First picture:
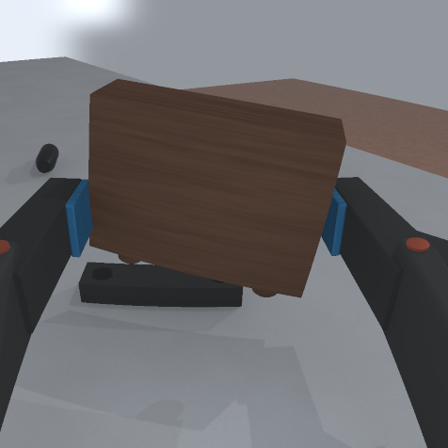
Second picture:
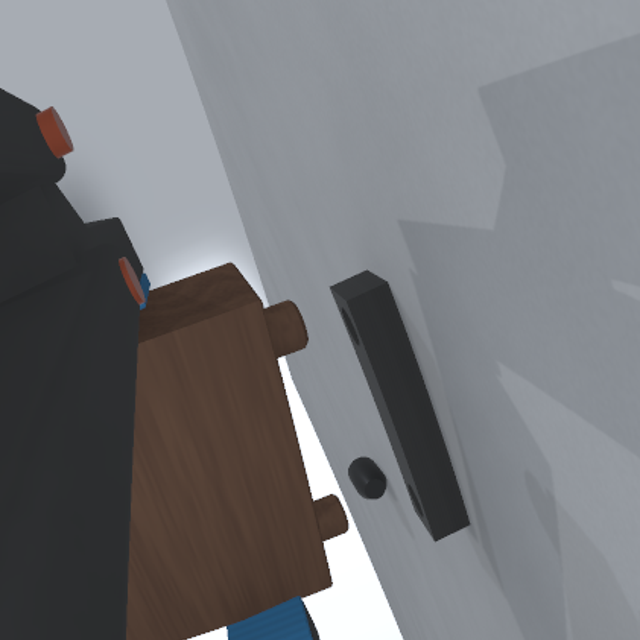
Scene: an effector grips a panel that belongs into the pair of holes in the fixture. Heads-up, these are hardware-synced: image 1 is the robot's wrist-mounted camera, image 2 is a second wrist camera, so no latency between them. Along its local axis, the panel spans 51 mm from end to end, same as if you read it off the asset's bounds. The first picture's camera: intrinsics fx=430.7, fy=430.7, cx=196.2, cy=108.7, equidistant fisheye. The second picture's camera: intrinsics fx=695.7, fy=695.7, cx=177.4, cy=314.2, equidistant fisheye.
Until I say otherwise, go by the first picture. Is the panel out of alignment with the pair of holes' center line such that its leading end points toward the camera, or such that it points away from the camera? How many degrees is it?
away, 7°
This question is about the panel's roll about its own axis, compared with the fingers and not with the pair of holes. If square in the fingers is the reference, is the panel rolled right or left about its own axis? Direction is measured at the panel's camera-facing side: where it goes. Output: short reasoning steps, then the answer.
Across its leading end, its midline runs from (119, 253) to (277, 292)
Square in the fingers, that would run from (113, 265) to (276, 278)
So it's rolled about 14° left
Answer: left
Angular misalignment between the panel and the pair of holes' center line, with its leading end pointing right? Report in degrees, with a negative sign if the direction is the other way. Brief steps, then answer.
Leading end at (195, 274)
50 mm back along its center line: (218, 111)
If it were straight, that would be at (196, 104)
The difference has a component of 20.4 px right
At about 4.12 px/mm, that's 20.4 / 4.12 = 5.0 mm
Its tail end leans asin(5.0 / 50) = 6° that way, so its leading end points left
Answer: -6
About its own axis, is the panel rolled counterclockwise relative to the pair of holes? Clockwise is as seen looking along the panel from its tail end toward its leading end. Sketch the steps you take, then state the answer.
Across its leading end, its midline runs from (119, 253) to (277, 292)
Matched to the pair of holes, that would run from (113, 265) to (276, 279)
So it's rolled about 14° clockwise
Answer: no
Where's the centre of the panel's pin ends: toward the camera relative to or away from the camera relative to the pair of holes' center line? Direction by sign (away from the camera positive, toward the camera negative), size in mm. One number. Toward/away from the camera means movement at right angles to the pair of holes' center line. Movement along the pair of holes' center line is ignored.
-17.5
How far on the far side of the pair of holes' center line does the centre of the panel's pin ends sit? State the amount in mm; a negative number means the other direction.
-17.5
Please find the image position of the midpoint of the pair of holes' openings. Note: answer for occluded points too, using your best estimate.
(160, 275)
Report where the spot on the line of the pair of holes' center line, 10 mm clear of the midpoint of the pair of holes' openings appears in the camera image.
(159, 251)
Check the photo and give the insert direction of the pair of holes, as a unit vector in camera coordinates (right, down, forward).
[0.00, 0.98, 0.22]
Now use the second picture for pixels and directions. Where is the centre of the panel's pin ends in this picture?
(323, 427)
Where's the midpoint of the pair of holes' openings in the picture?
(386, 418)
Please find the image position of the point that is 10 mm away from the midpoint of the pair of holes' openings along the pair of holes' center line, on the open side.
(339, 440)
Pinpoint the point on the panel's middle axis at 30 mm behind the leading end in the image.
(151, 490)
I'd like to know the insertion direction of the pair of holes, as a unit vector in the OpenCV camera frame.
[0.91, -0.41, -0.09]
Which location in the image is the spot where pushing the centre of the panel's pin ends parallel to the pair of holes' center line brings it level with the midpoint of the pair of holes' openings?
(392, 395)
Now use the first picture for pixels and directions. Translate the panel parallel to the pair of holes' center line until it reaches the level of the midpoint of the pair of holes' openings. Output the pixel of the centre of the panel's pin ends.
(195, 307)
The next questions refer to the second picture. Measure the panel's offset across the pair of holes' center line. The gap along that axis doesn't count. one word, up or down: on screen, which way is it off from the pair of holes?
up
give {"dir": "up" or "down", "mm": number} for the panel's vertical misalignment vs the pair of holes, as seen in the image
{"dir": "up", "mm": 3.3}
